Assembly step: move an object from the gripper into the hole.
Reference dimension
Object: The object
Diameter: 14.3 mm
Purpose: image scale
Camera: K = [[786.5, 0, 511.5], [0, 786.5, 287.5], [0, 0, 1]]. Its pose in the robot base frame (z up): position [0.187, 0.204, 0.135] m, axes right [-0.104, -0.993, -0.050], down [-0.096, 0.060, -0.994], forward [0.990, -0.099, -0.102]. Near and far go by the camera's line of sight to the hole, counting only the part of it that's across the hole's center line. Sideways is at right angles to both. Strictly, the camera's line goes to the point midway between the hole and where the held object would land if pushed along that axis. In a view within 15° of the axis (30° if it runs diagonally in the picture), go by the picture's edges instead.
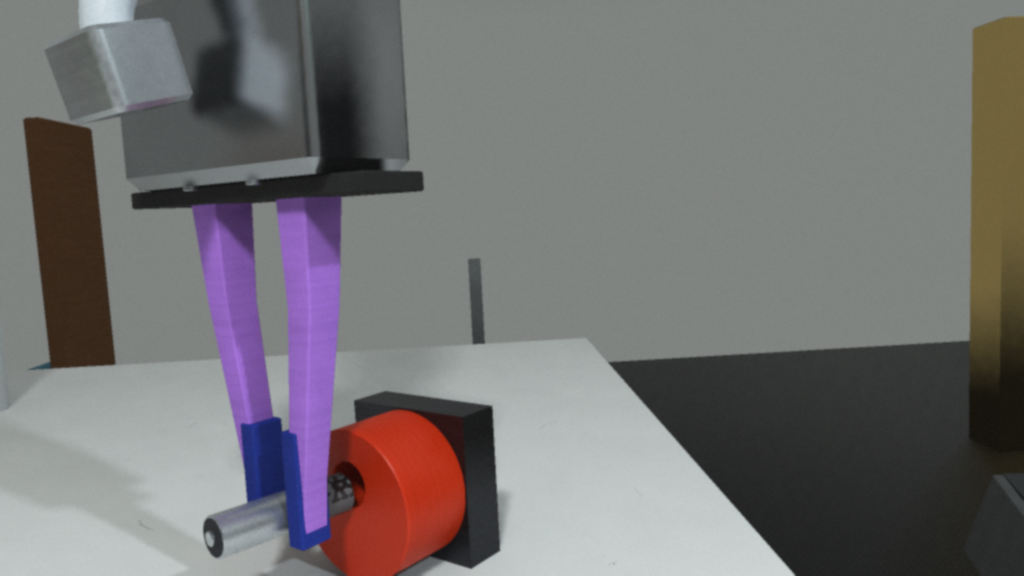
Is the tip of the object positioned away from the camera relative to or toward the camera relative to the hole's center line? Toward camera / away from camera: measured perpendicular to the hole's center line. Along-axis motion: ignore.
Away

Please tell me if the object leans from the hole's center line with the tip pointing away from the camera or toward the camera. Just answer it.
Toward

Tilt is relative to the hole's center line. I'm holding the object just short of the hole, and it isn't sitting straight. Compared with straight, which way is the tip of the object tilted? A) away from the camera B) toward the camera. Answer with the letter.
B

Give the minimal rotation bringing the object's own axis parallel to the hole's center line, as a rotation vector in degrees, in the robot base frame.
[0, 0, 6]

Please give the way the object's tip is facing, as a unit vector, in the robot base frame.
[0.66, -0.75, 0.00]

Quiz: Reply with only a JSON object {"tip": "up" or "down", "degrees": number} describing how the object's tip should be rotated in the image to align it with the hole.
{"tip": "up", "degrees": 3}

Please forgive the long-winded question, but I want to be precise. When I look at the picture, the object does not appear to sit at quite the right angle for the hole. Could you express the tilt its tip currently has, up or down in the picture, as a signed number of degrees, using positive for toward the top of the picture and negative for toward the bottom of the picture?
-3°
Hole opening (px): (348, 484)
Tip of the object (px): (343, 491)
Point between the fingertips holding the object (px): (289, 535)
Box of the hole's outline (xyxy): [332, 462, 364, 507]
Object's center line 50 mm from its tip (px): (212, 537)
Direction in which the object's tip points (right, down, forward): [0.68, -0.11, 0.73]
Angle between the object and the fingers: 90°

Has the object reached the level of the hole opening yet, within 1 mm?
Yes
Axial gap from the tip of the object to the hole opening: 0.001 m
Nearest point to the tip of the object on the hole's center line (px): (346, 485)
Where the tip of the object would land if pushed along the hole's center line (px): (345, 491)
